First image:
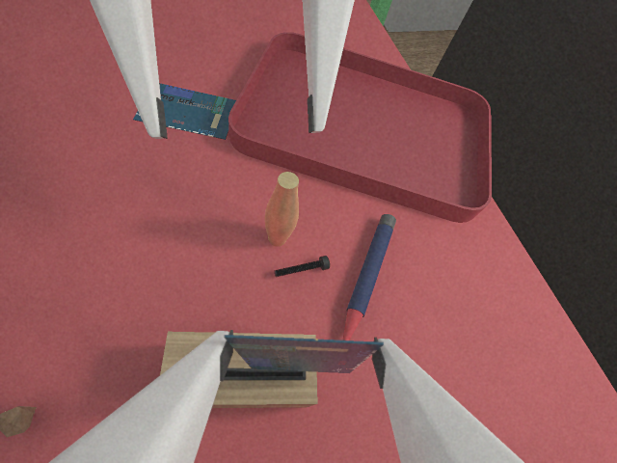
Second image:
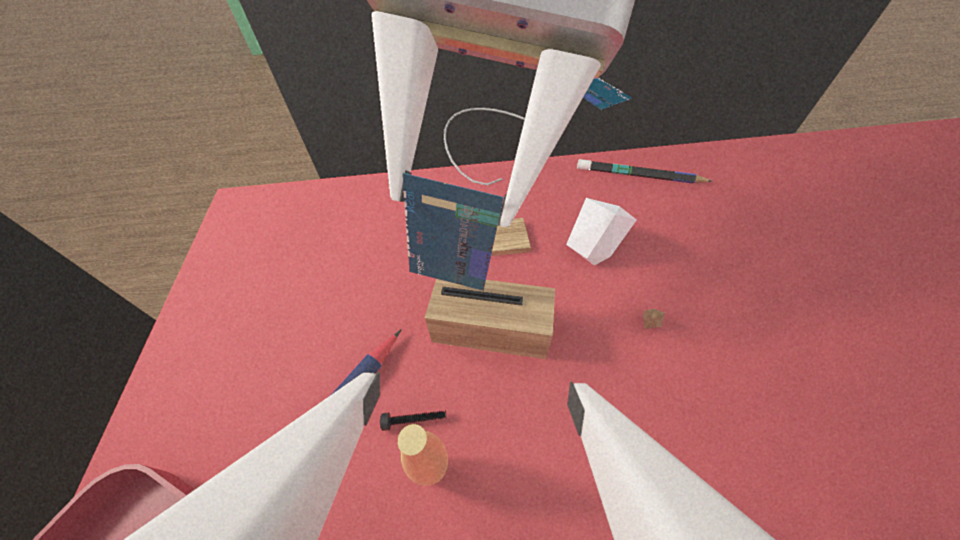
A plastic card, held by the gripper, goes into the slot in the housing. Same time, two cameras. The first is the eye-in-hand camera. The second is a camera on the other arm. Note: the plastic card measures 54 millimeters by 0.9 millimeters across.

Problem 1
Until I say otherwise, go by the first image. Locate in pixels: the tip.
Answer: (300, 370)
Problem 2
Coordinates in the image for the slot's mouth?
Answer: (254, 374)
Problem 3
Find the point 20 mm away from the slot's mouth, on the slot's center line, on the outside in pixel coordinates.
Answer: (256, 368)
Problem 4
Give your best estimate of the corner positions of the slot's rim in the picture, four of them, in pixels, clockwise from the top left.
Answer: (205, 371), (302, 372), (302, 376), (205, 375)
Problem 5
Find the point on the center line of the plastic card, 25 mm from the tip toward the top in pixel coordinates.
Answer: (301, 364)
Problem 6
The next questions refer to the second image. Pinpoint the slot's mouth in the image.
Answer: (481, 294)
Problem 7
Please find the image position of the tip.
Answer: (446, 281)
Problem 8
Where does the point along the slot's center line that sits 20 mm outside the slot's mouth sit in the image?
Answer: (481, 278)
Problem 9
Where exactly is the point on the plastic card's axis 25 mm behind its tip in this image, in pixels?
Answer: (447, 258)
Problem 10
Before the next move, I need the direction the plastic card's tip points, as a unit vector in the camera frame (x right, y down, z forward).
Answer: [-0.11, 0.60, 0.79]
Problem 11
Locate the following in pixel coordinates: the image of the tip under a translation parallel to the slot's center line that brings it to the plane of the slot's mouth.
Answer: (448, 291)
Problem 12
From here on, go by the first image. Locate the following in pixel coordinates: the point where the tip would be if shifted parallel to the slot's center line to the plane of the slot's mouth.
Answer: (297, 373)
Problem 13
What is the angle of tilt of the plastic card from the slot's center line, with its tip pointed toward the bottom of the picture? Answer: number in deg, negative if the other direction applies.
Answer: -1
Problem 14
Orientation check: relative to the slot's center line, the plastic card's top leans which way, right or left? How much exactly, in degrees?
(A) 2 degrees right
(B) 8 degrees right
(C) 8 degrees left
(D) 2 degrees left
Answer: C
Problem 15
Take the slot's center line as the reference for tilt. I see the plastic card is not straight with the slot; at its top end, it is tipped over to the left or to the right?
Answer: It is tipped to the left.
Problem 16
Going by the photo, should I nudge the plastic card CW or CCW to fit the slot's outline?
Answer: Nudge it 3° CCW.
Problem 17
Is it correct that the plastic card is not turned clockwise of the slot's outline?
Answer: No
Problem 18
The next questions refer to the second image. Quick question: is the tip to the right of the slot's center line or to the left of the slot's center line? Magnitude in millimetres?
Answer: 23.9 mm left
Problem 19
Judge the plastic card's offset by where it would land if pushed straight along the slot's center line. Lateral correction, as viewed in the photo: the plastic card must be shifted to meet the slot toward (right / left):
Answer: Right
